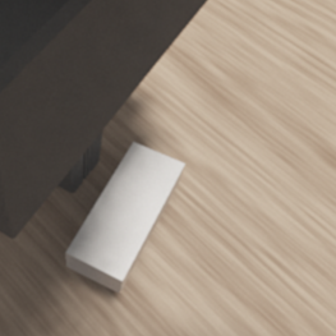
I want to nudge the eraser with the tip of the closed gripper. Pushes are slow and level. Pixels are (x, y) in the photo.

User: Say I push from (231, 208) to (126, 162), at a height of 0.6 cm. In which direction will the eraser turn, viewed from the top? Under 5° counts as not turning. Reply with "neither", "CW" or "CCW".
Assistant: CCW
